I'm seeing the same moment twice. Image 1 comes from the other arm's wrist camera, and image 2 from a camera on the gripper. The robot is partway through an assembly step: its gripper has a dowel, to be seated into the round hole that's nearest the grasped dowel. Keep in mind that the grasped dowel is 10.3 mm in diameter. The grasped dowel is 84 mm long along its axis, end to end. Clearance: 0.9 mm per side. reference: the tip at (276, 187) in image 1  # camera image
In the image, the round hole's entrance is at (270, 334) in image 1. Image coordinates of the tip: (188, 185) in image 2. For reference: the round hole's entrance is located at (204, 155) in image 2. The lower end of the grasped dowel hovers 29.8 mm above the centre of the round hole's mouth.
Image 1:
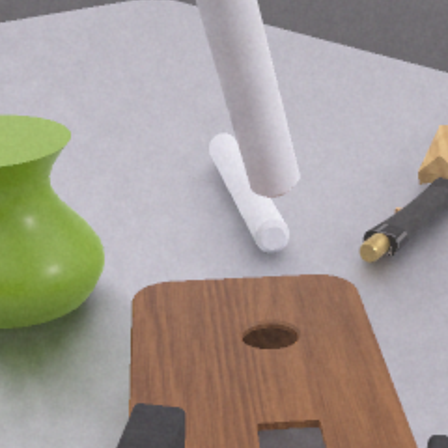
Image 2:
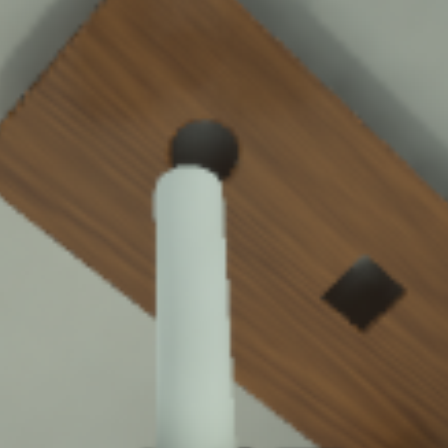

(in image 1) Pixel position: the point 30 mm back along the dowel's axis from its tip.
(239, 47)
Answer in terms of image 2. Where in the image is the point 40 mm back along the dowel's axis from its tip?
(194, 383)
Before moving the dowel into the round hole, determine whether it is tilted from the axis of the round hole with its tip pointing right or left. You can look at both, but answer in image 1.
right
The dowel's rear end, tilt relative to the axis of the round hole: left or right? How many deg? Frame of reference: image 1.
left, 13°
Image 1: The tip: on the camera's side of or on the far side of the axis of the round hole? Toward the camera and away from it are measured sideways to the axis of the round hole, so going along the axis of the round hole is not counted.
far side
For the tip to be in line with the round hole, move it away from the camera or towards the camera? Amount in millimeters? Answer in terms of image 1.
towards, 7.2 mm
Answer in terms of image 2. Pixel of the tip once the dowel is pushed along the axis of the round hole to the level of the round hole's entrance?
(183, 119)
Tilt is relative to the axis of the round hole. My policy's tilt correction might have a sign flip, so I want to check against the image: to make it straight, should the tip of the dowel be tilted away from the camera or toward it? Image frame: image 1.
The tip should be tilted toward the camera.
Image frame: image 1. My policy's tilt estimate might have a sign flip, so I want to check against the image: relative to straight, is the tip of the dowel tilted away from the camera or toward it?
The tip is tilted away from the camera.
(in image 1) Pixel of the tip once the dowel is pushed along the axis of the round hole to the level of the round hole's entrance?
(277, 318)
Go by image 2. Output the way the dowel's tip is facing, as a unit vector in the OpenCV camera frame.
[-0.04, -0.81, 0.58]
